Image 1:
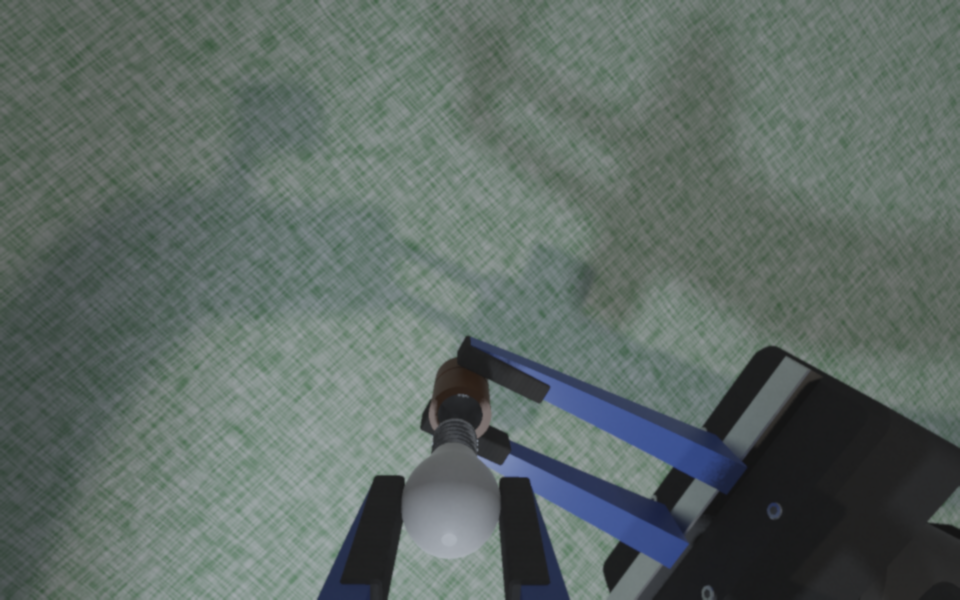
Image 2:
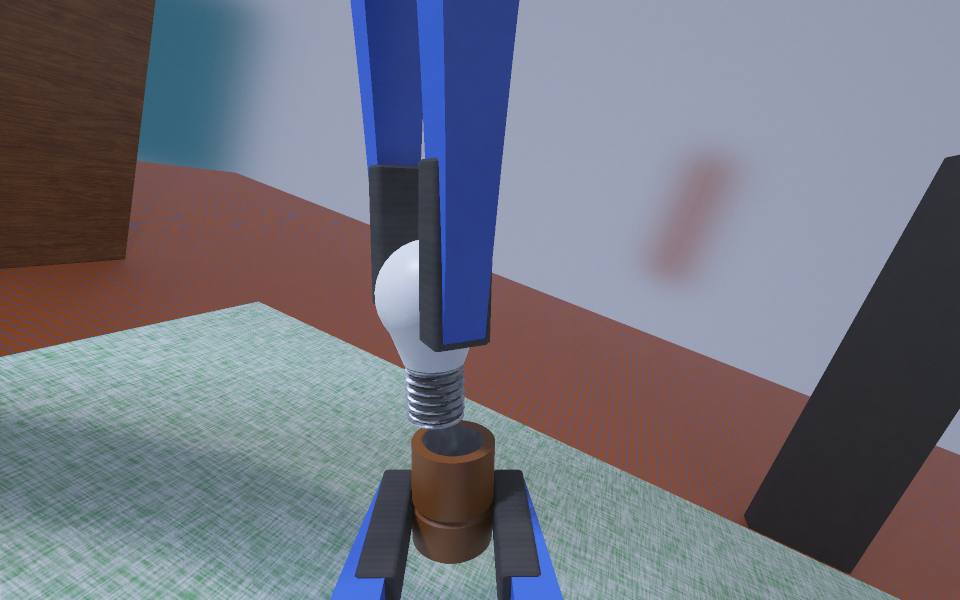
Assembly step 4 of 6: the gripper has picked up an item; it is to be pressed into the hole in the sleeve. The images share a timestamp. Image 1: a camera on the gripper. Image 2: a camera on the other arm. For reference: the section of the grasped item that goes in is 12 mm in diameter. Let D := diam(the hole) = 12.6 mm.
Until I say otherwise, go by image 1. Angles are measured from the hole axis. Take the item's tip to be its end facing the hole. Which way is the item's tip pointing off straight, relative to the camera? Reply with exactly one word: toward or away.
toward

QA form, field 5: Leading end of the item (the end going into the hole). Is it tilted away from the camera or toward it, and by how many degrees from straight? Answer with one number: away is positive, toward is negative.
-1.8°

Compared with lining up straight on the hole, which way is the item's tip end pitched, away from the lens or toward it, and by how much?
Toward the lens, 1.8°

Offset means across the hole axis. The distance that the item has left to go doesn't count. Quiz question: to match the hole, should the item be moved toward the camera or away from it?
Toward it

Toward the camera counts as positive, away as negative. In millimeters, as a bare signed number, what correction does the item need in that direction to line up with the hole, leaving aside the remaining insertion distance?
3.5

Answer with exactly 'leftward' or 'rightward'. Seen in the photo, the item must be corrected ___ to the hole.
rightward
